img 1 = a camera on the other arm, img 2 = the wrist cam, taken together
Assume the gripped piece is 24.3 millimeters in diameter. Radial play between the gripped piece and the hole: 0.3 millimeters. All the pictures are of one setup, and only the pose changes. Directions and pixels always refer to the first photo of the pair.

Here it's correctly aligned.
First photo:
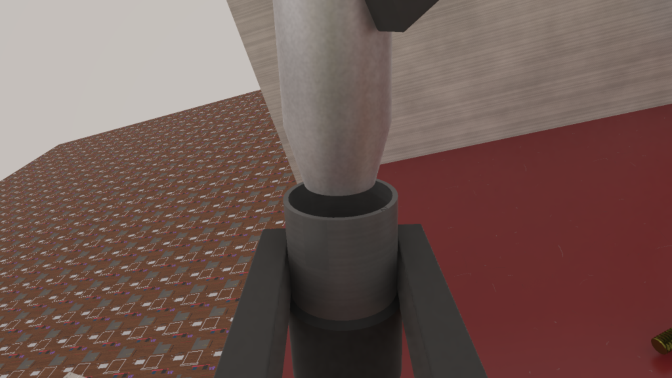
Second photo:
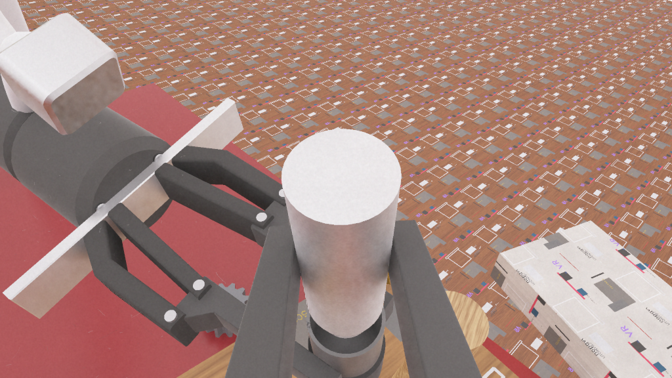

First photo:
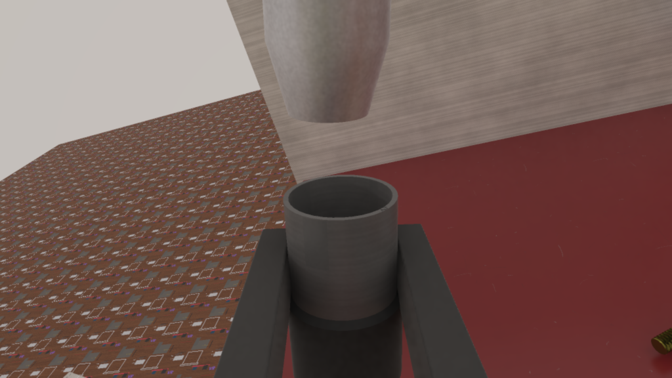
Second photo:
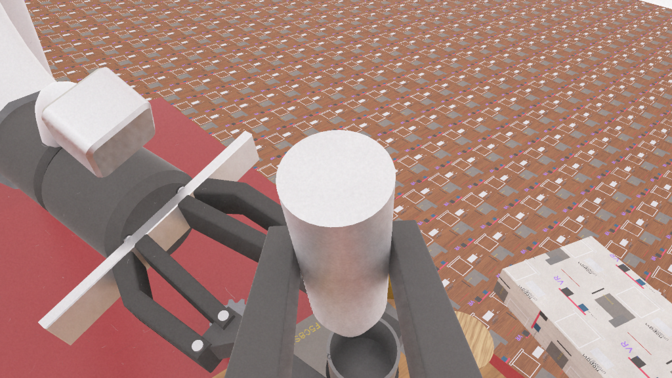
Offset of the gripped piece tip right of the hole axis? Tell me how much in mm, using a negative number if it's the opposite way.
-2

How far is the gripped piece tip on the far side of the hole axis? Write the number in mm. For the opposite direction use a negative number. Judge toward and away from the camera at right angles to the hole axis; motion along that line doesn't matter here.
-7

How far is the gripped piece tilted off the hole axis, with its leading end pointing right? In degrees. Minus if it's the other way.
-2

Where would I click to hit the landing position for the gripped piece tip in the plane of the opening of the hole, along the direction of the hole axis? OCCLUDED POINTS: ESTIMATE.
[332, 207]

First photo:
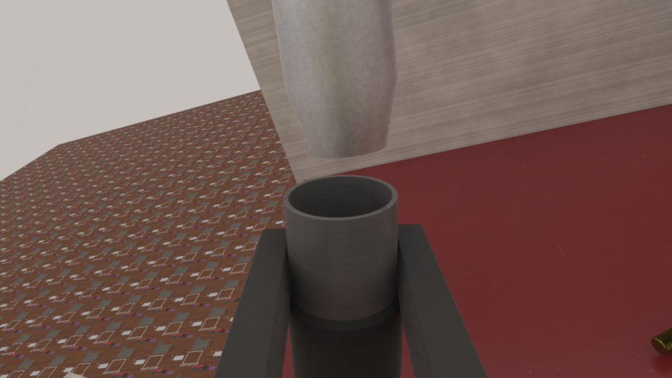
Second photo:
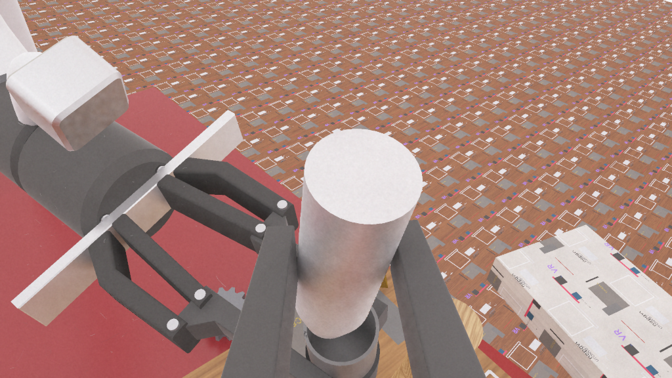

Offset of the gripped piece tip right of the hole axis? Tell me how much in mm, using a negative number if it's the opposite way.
2

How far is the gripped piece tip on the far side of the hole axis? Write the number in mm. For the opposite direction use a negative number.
-3

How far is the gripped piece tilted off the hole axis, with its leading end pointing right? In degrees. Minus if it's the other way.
5

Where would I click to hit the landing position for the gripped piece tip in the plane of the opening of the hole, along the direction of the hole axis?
[350, 200]

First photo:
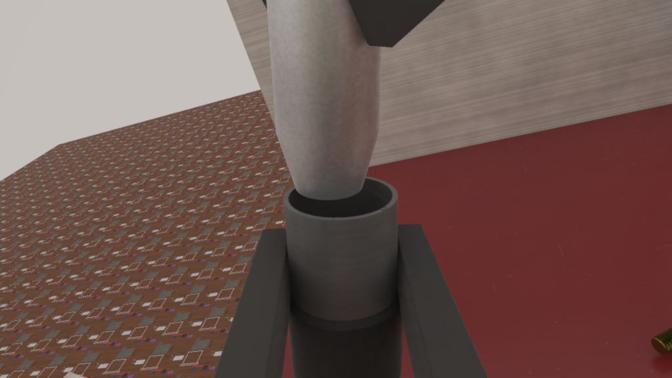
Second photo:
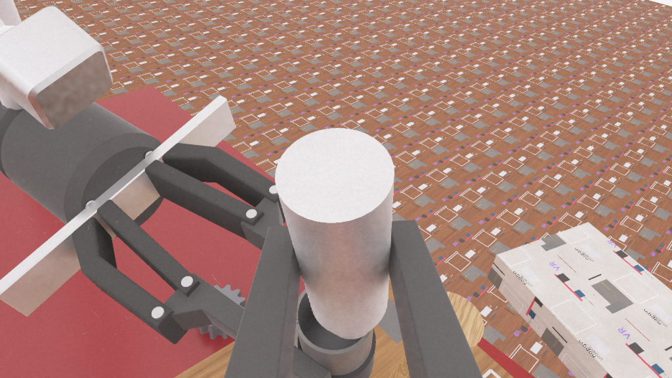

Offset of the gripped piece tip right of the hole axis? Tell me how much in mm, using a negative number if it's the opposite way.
-3

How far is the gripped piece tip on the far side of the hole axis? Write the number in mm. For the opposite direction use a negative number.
5

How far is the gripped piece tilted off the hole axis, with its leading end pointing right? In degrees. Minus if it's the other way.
-1

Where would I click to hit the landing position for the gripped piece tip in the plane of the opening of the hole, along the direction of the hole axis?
[329, 187]

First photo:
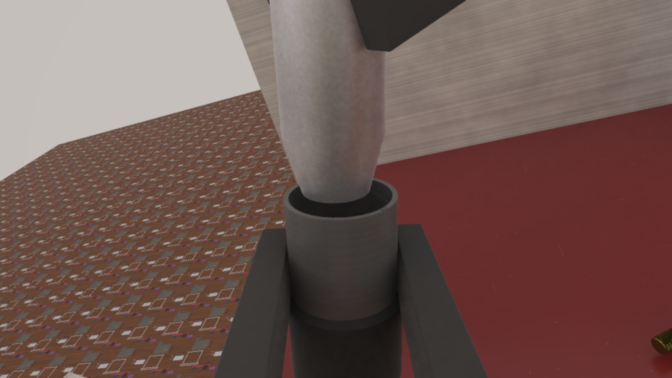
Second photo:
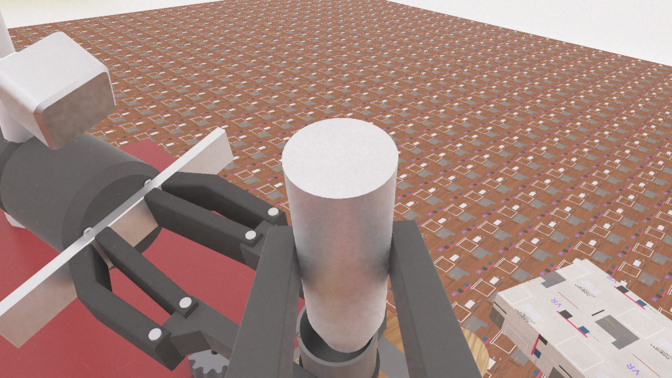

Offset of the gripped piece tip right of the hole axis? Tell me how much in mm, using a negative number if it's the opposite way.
-1

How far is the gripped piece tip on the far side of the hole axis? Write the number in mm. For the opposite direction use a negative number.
3

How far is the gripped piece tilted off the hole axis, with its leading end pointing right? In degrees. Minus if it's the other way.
0

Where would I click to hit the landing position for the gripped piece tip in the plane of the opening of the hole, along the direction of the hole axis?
[335, 189]

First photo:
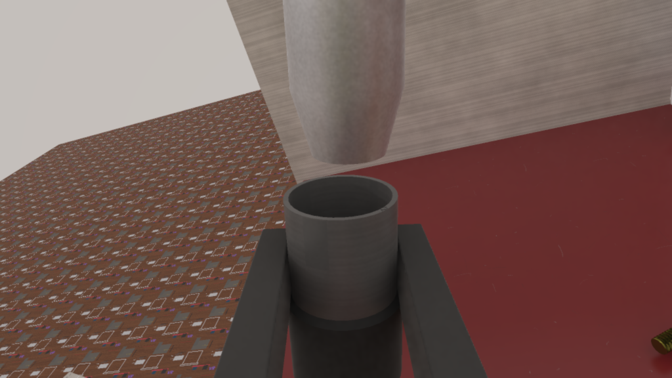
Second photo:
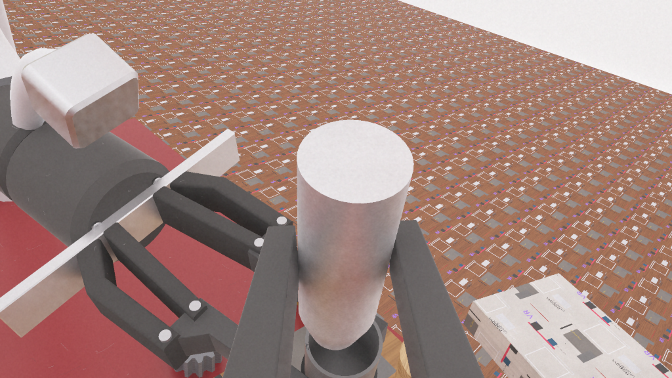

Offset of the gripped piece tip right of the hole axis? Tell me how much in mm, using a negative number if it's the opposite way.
2

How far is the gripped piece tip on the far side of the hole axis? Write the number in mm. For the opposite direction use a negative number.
-3

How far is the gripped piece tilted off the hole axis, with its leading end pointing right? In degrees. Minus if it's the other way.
0

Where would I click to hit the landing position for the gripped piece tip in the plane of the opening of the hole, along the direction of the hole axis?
[350, 199]
